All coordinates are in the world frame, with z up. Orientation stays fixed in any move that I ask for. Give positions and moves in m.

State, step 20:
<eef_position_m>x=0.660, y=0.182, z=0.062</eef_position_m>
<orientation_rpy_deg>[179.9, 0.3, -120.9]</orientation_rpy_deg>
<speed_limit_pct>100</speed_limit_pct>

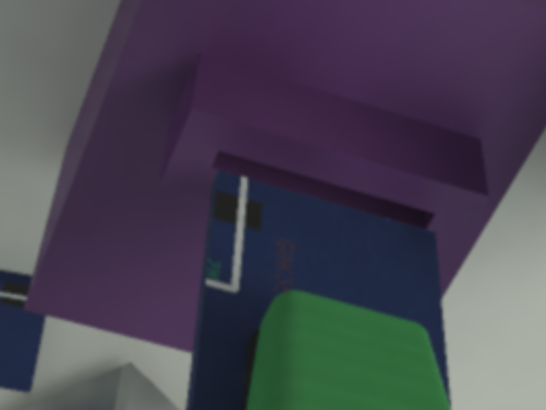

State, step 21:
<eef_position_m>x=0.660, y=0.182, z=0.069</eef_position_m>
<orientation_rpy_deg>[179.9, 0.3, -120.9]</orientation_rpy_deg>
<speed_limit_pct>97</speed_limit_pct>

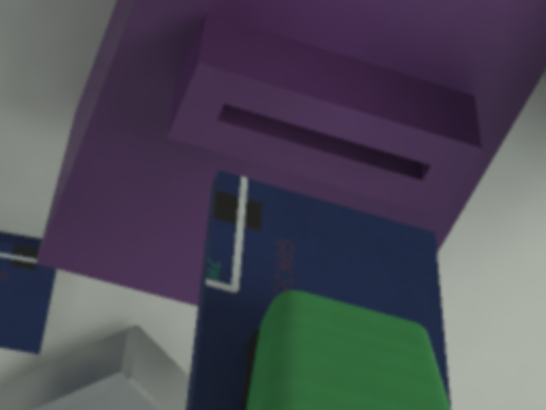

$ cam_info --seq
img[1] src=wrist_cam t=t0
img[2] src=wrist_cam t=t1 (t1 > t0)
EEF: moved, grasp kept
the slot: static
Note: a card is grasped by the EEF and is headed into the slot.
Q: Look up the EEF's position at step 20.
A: x=0.660, y=0.182, z=0.062

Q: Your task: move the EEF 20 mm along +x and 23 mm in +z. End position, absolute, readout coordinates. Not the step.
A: x=0.680, y=0.182, z=0.092

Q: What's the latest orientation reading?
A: [179.9, 0.3, -120.9]
